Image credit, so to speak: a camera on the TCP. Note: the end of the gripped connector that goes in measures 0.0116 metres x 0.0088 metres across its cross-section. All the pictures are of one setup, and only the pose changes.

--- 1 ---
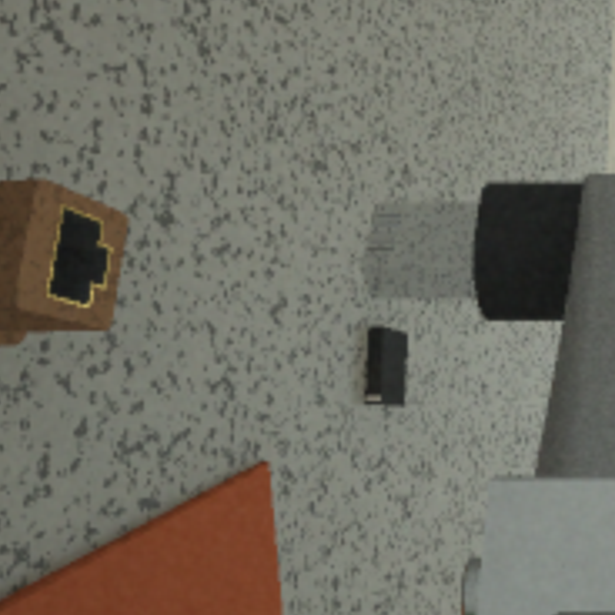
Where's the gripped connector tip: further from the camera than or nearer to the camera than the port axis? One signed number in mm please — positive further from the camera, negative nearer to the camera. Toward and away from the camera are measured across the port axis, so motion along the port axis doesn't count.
+4

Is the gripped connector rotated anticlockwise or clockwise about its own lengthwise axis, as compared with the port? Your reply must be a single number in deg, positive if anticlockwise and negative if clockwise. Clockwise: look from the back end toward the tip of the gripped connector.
-26

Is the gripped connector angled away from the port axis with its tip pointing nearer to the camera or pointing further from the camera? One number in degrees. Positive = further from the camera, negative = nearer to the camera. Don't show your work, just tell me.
-11

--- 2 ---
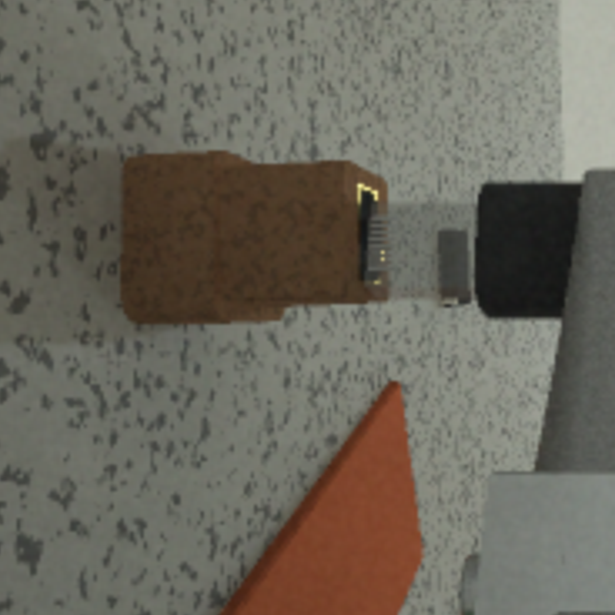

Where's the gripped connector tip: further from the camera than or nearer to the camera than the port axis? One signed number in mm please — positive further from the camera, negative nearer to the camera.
0

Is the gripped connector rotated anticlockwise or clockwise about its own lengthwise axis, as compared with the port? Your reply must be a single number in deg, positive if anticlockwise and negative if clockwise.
-13

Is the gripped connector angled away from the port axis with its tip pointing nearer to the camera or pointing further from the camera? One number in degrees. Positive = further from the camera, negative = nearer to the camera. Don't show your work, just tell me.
-3

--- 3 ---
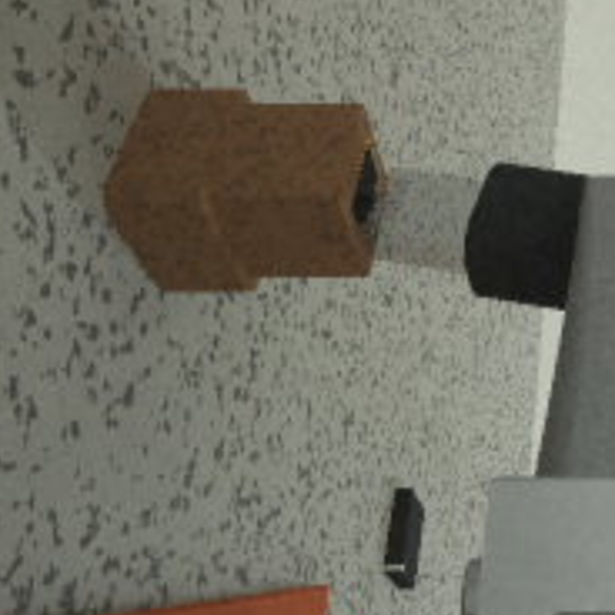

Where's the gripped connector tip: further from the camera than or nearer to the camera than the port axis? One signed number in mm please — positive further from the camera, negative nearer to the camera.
+3

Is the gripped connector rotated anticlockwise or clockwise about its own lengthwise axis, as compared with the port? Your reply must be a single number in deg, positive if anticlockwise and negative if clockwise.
0

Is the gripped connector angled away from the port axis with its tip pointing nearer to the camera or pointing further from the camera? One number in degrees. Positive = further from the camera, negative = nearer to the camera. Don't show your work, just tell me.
+8

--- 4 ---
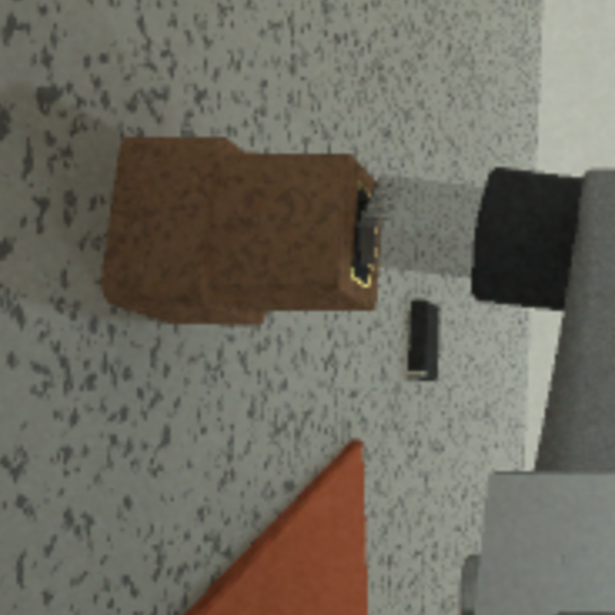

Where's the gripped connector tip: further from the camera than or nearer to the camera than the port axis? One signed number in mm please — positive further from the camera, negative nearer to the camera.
0

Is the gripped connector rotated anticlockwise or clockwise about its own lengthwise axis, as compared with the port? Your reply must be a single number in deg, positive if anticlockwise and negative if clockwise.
-38

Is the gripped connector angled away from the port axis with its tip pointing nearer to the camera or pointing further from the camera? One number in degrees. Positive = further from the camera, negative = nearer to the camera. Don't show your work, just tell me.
-3

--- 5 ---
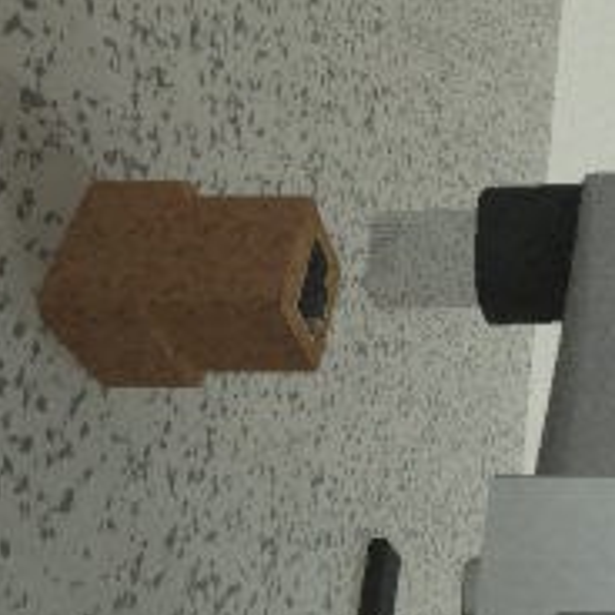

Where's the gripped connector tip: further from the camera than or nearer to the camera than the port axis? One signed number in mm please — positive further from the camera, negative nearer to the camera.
+3

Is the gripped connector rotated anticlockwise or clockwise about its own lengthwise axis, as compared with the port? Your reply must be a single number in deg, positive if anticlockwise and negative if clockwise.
+7

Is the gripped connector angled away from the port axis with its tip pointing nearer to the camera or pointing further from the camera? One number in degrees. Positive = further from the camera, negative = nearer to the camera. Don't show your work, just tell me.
+1

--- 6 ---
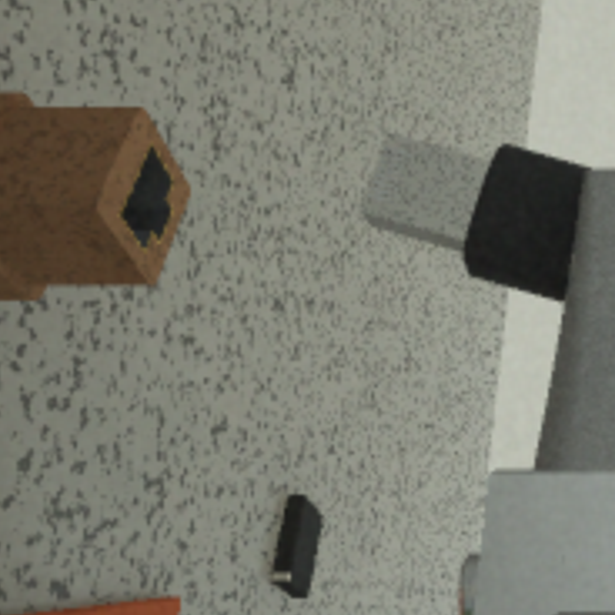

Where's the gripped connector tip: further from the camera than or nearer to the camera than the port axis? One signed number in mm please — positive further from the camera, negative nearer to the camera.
+3

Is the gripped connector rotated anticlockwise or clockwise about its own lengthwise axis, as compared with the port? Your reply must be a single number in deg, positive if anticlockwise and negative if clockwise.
+21

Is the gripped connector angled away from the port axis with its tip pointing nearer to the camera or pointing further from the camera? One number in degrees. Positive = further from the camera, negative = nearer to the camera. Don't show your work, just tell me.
+2
